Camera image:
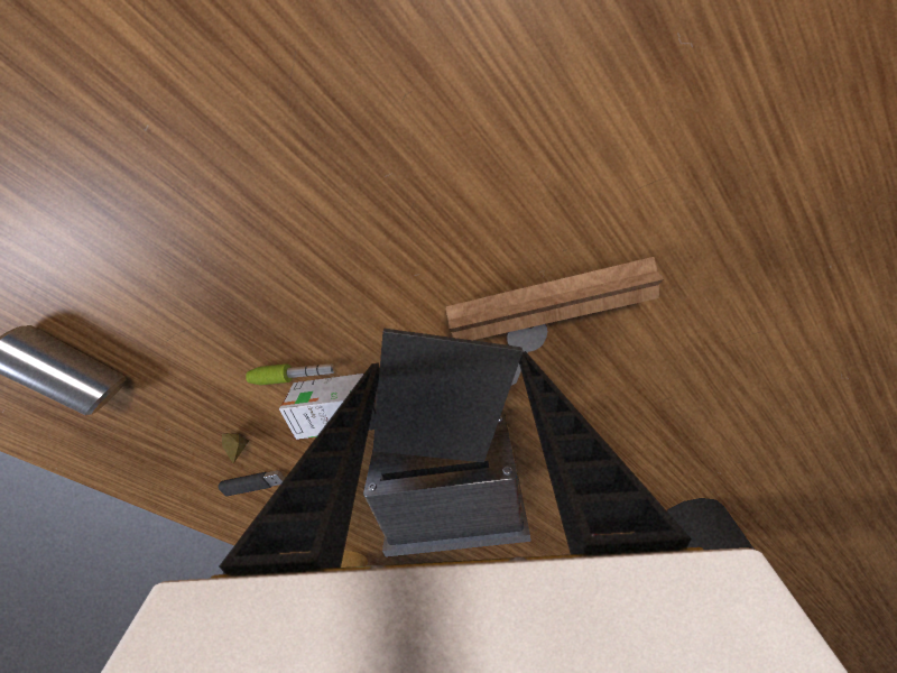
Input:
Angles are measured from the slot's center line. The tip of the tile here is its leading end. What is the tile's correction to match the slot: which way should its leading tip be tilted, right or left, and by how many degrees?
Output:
Right, 19 degrees
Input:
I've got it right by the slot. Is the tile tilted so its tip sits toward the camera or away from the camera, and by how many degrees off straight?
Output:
Tip away from the camera, 7°
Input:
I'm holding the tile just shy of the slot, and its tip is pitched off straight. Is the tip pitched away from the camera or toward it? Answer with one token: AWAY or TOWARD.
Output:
AWAY
